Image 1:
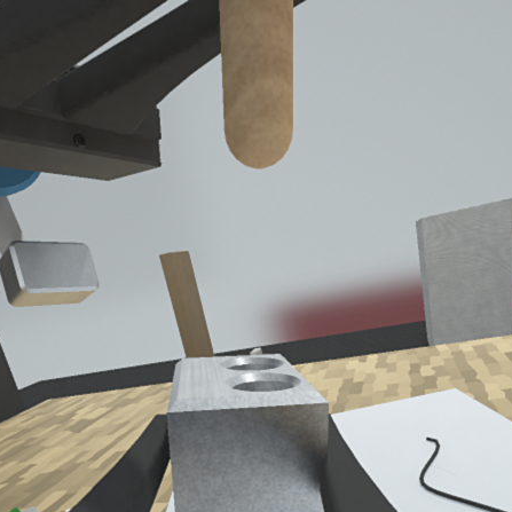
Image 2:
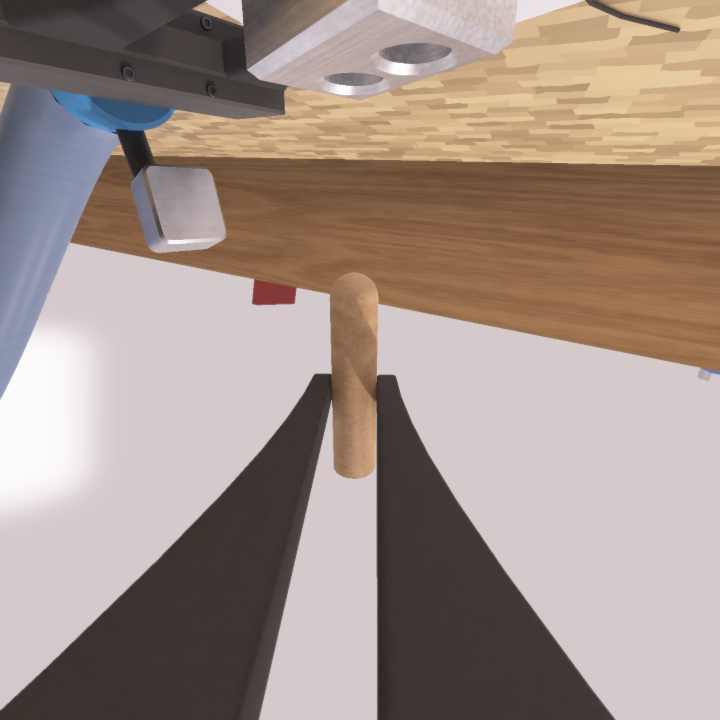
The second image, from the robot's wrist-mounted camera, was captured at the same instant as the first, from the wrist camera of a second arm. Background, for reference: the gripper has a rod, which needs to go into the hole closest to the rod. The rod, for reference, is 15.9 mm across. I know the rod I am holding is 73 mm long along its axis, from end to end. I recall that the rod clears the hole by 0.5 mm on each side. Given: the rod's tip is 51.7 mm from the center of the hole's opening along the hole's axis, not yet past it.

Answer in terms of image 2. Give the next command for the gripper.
It's lined up and straight, so slide it straight in.
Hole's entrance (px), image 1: [263, 381]
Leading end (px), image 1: [259, 167]
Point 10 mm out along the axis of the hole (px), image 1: [262, 344]
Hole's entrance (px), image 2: [353, 84]
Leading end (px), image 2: [353, 273]
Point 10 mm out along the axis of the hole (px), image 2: [353, 125]
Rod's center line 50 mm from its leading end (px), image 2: [354, 412]
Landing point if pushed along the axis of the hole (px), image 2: [353, 85]
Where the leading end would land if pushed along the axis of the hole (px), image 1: [263, 381]
